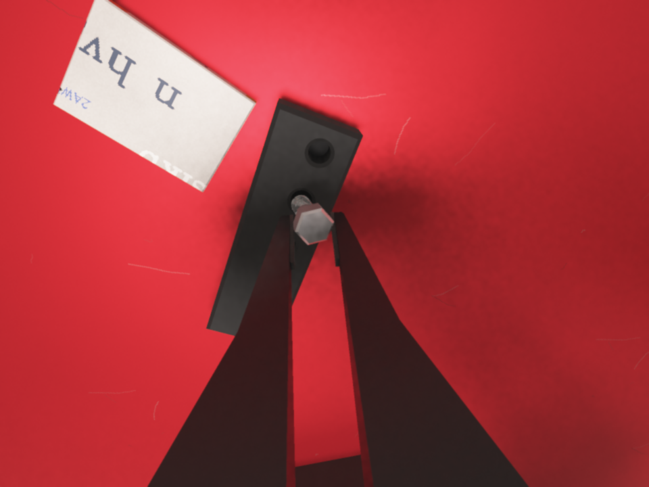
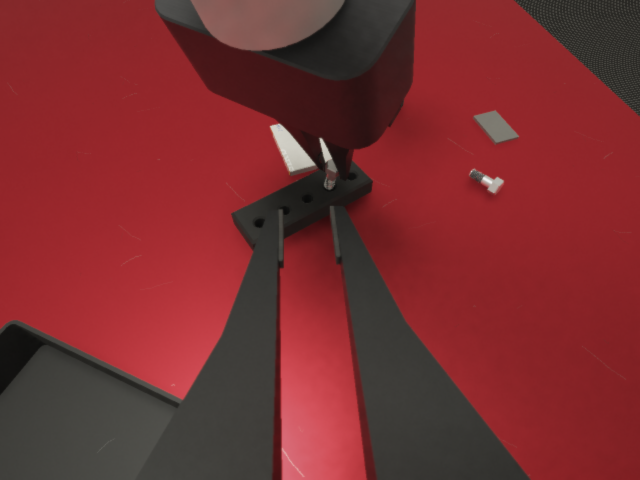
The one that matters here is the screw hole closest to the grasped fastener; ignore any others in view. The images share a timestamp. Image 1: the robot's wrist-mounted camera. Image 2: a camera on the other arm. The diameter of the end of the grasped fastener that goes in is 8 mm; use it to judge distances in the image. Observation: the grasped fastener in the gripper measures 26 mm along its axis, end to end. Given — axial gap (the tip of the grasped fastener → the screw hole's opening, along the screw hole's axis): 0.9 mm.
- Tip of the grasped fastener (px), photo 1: [300, 204]
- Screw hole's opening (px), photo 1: [301, 201]
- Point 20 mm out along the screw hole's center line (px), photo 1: [301, 220]
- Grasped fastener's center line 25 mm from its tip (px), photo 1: [314, 226]
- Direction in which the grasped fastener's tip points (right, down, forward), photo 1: [-0.25, -0.40, 0.88]
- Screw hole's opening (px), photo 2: [329, 186]
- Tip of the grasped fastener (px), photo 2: [328, 185]
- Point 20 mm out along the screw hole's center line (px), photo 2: [329, 168]
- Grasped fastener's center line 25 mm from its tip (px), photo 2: [334, 165]
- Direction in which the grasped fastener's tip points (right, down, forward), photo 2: [-0.17, 0.49, 0.86]
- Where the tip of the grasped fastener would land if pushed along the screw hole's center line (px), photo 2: [328, 186]
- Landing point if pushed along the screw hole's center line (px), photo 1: [300, 203]
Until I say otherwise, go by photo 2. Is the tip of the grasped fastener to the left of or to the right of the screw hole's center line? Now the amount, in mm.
Left, 1 mm
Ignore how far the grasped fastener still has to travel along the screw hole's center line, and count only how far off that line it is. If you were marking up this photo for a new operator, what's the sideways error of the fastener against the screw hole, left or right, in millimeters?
Left, 1 mm
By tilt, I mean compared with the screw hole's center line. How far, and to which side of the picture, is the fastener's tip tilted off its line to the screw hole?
10° to the left
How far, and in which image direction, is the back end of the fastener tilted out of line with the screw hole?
10° to the right
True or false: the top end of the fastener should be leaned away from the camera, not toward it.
True
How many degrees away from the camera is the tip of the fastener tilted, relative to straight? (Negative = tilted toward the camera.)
5°
